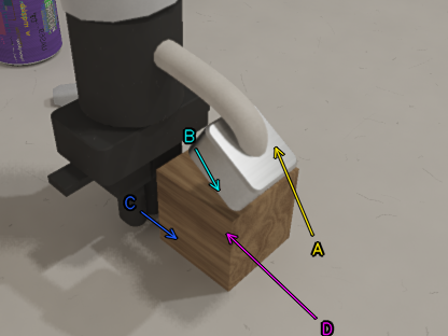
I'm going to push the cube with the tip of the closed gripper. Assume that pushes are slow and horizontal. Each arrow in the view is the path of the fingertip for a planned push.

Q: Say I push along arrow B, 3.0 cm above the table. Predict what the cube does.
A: It slides along with almost no turn.

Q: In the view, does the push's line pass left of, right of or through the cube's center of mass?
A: Through it

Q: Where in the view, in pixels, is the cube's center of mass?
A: (226, 205)
